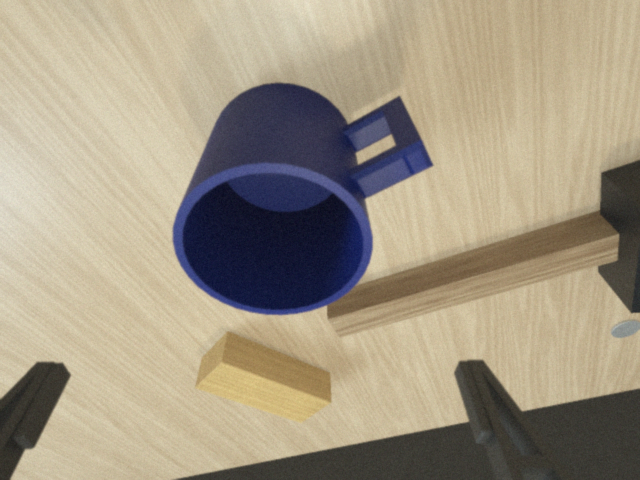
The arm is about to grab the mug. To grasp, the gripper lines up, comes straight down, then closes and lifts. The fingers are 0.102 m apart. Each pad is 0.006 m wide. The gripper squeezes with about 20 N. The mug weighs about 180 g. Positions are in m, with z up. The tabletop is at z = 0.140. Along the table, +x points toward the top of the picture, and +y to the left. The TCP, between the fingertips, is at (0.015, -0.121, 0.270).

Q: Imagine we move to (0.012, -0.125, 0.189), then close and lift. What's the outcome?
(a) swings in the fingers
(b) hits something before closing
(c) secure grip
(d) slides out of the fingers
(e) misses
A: c

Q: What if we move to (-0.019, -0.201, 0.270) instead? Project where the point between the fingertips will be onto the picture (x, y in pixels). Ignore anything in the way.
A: (521, 420)

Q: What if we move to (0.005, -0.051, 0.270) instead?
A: (12, 392)

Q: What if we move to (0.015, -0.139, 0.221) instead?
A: (327, 246)
